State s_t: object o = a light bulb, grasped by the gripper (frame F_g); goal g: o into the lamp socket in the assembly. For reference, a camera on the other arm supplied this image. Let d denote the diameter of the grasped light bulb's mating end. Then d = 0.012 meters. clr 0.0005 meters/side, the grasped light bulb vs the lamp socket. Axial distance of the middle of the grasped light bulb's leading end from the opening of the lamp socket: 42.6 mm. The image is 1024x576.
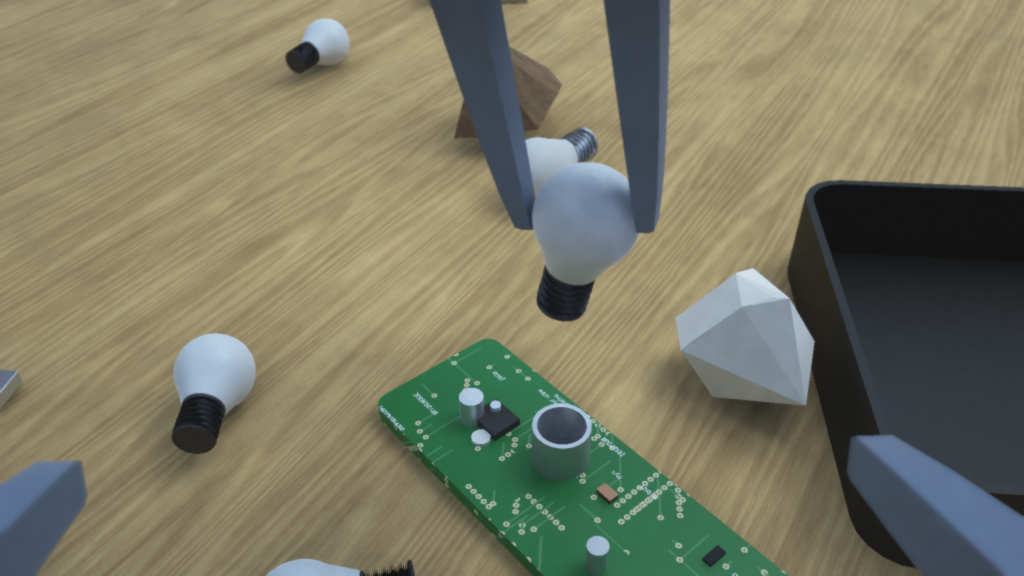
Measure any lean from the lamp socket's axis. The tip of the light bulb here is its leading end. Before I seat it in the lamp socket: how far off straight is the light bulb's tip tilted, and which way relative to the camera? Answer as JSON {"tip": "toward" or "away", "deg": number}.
{"tip": "away", "deg": 4}
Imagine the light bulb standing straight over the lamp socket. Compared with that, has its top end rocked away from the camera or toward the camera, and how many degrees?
Toward the camera, 4 degrees.
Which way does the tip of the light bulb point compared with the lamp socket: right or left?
Left
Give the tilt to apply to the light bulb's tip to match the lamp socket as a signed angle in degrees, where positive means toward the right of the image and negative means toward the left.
+11°
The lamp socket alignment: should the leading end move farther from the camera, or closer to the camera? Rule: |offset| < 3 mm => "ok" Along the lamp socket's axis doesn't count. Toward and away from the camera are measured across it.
ok
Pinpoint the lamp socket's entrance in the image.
[561, 425]
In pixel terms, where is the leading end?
[560, 304]
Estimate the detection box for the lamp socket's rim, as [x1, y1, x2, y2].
[537, 407, 586, 444]
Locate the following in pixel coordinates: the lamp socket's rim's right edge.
[586, 426]
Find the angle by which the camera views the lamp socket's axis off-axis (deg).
42 degrees
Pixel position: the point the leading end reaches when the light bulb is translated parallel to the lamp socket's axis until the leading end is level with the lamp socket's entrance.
[555, 428]
